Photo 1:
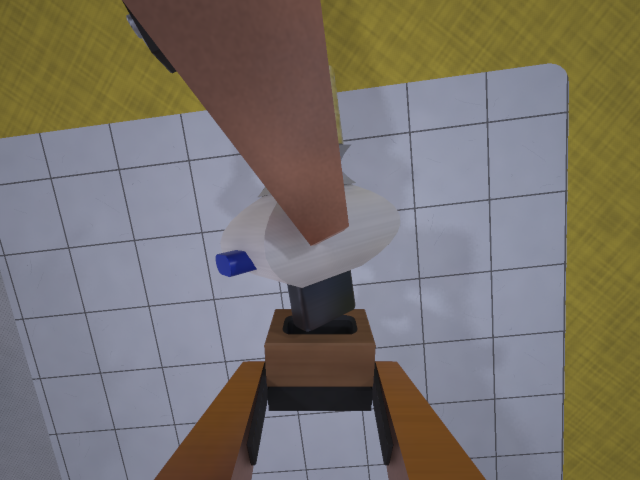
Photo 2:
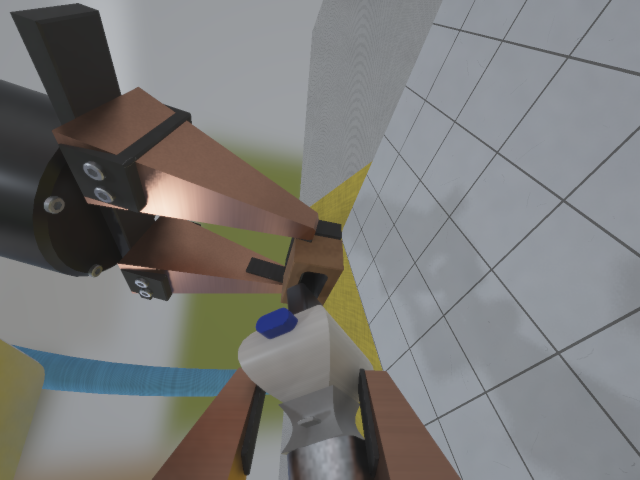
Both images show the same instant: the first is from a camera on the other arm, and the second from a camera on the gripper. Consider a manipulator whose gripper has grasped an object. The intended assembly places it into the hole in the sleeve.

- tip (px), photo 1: (326, 316)
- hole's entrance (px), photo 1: (319, 324)
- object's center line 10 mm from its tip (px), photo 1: (321, 282)
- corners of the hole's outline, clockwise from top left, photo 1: (288, 316), (351, 316), (354, 332), (285, 332)
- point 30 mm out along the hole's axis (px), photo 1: (319, 224)
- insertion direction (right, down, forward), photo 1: [0.00, 0.96, 0.28]
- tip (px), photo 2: (305, 297)
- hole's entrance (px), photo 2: (309, 288)
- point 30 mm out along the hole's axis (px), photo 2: (305, 373)
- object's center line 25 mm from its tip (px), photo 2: (316, 364)
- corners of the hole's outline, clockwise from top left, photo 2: (304, 272), (326, 275), (313, 301), (294, 299)
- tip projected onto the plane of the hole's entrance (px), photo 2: (305, 290)
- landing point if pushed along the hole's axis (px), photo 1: (326, 326)
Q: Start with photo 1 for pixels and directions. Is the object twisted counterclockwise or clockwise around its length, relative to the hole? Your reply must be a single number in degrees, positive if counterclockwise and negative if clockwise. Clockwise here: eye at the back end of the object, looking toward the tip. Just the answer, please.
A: 39
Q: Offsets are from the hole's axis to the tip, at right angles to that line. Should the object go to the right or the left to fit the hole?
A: It should go to the left.
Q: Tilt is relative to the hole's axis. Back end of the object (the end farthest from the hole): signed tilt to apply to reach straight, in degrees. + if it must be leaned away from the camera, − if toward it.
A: -9°
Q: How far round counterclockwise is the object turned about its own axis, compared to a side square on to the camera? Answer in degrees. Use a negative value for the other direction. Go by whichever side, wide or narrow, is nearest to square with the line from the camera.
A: 36
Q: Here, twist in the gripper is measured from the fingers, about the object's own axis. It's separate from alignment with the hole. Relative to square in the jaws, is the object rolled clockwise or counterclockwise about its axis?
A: counterclockwise
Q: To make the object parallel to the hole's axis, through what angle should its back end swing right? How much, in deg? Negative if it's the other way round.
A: 9
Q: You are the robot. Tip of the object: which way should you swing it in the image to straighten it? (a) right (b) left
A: b
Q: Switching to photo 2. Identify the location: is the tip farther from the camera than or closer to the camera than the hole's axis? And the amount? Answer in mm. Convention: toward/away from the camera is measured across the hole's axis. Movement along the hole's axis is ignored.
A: 1.6 mm farther
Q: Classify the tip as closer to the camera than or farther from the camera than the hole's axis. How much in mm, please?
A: 1.6 mm farther
